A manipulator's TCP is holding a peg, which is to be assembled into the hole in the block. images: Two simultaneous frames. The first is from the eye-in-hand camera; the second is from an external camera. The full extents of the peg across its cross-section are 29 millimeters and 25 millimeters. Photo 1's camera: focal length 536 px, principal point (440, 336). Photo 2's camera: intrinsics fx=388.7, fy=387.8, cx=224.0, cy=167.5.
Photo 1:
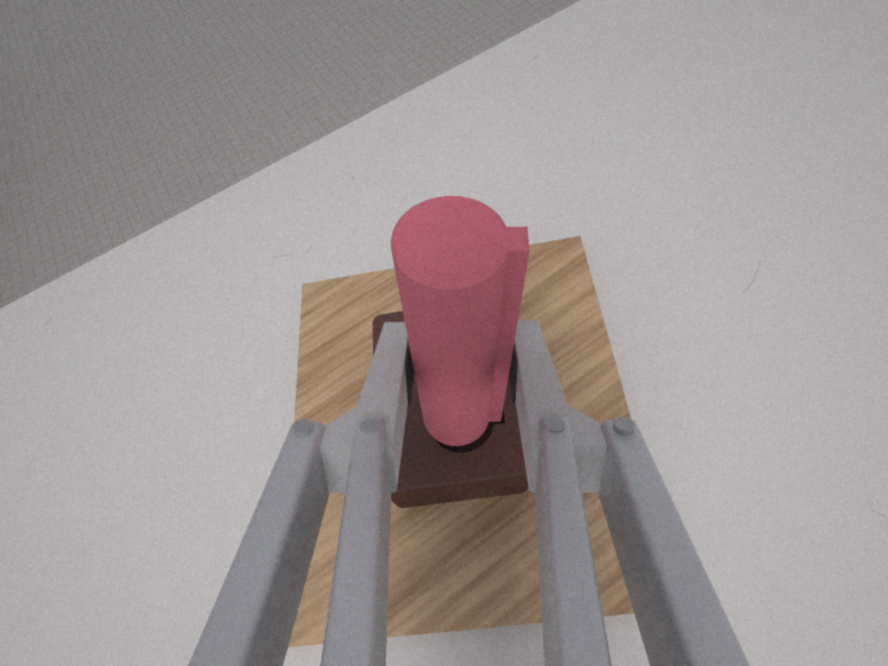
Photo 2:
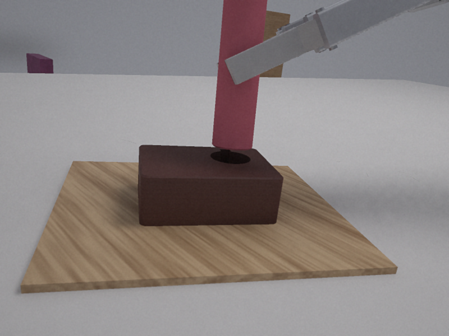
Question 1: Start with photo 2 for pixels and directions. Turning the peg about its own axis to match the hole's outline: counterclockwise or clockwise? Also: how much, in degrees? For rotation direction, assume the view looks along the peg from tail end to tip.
Counterclockwise, 5°
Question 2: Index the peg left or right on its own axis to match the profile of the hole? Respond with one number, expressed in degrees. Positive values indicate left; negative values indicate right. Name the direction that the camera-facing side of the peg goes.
-5
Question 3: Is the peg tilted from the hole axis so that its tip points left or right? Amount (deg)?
Right, 1°
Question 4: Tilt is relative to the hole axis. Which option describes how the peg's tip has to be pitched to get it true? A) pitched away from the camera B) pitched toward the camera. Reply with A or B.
A
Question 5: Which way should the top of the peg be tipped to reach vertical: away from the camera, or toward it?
toward
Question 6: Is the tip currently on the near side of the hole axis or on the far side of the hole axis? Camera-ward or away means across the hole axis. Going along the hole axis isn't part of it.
Near side
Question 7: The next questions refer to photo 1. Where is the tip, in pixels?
(456, 414)
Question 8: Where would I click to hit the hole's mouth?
(461, 420)
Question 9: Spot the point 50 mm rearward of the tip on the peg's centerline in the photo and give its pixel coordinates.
(453, 353)
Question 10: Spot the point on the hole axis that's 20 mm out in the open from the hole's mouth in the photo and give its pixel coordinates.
(453, 401)
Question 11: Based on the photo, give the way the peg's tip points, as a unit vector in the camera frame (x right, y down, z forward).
[0.04, 0.49, 0.87]
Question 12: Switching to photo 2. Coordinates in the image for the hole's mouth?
(230, 157)
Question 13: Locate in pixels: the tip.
(231, 147)
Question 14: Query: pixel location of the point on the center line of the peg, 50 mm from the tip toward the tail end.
(239, 63)
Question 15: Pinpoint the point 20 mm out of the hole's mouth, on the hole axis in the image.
(233, 126)
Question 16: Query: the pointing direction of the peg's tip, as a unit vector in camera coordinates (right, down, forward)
[-0.09, 0.98, 0.20]
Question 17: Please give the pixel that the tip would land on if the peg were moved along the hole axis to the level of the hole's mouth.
(230, 157)
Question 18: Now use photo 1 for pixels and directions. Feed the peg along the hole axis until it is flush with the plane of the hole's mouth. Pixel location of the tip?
(458, 420)
